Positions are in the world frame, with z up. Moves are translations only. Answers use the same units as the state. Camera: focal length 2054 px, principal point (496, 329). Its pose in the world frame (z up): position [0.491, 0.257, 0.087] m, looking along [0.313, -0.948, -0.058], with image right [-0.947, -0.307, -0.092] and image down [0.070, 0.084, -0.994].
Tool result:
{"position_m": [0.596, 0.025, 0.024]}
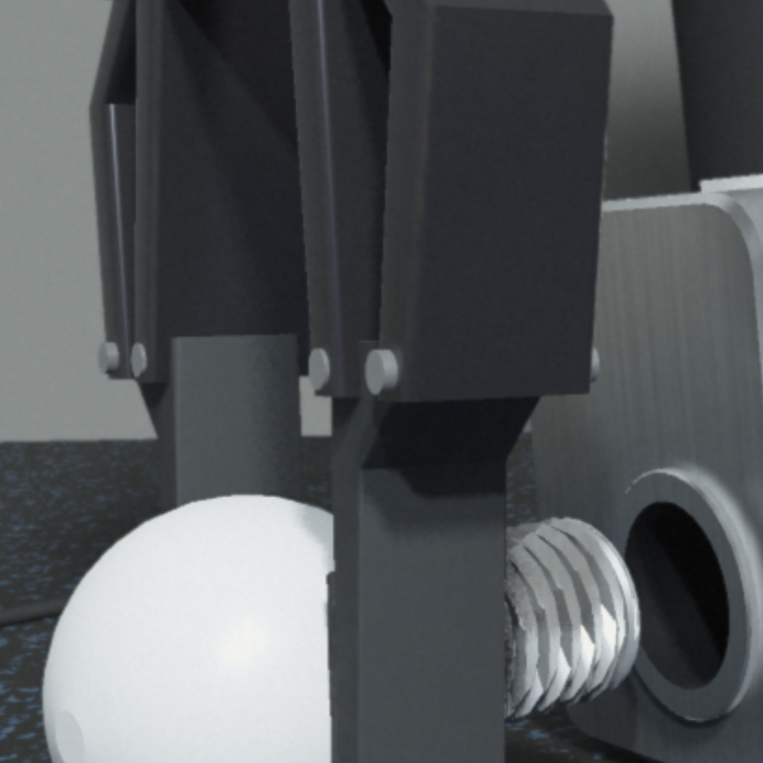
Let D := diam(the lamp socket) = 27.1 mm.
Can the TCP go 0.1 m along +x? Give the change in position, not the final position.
[0.100, 0.000, 0.000]
